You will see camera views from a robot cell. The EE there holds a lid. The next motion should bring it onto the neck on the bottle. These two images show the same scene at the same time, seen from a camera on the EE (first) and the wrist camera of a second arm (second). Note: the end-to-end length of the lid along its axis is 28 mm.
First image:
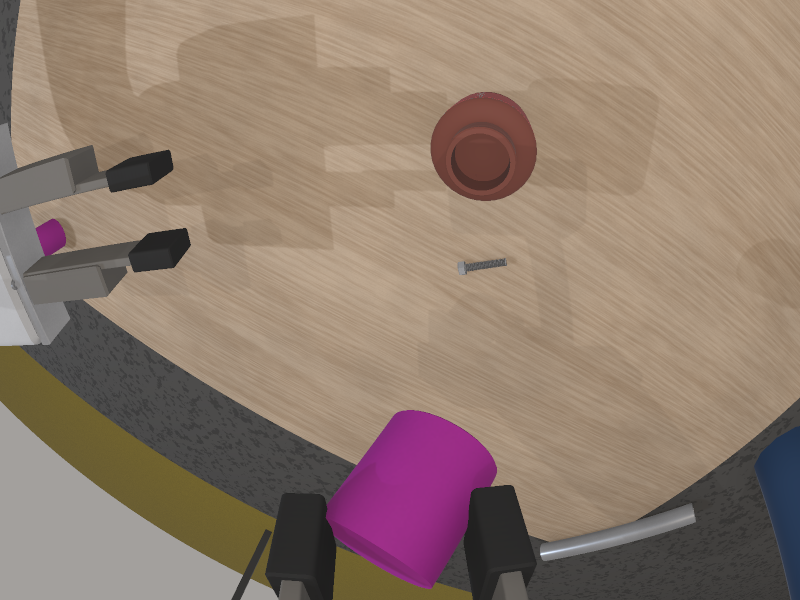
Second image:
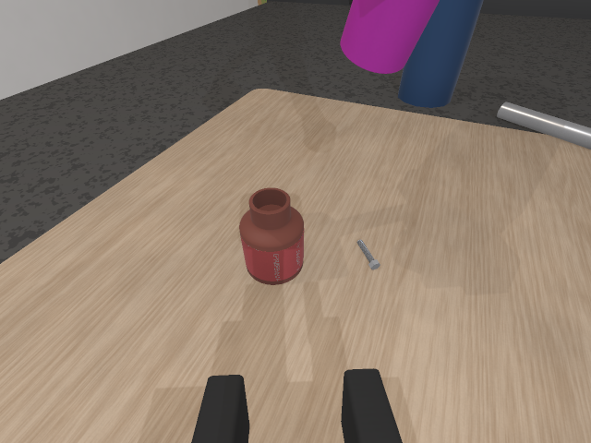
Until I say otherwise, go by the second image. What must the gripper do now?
Swing the lid's back end 11° left and 18° farther from the camera, pivoting on its leading end. Move the lid 44.1 mm left and 4.4 mm closer to the camera. Then slide it straight on.
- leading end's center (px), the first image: (442, 448)
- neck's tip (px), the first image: (480, 162)
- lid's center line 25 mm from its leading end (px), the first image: (381, 542)
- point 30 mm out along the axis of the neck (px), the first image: (473, 190)
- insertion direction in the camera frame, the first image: [0.23, -0.52, 0.82]
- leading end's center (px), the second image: (373, 51)
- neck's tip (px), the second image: (269, 199)
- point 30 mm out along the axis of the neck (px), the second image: (265, 150)
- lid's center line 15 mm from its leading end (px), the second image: (390, 9)
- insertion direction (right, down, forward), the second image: [0.01, 0.73, 0.69]
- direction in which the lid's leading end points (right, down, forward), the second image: [-0.17, 0.46, 0.87]
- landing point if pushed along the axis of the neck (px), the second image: (351, 197)
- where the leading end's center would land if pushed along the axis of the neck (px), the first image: (473, 286)
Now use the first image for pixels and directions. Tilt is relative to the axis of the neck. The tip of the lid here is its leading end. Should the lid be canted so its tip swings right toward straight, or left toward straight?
Left
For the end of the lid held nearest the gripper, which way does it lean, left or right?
left
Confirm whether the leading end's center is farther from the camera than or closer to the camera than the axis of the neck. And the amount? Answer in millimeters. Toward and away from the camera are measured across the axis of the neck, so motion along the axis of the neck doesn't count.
farther, 44.0 mm
